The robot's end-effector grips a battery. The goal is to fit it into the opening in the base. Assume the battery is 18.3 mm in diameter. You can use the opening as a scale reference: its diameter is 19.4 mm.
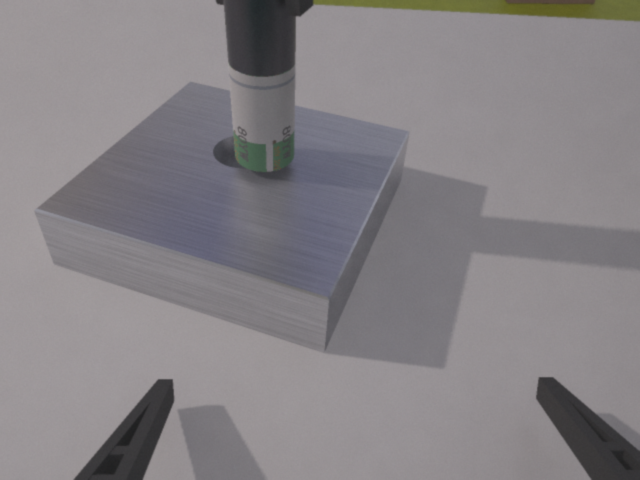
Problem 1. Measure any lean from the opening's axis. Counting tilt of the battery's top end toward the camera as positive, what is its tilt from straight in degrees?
2°
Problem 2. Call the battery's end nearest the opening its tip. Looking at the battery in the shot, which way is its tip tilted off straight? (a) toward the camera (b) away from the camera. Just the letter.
b
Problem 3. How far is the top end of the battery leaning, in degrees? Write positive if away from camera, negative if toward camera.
-2°
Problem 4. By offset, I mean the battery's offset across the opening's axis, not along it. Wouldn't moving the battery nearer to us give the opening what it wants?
No
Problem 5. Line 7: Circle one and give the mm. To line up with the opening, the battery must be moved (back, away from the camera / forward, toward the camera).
Back, away from the camera, 6.2 mm
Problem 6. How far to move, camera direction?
6.2 mm away from the camera.
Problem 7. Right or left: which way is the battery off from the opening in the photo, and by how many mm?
Right, 6.6 mm
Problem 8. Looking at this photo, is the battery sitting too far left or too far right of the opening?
It's sitting too far right.
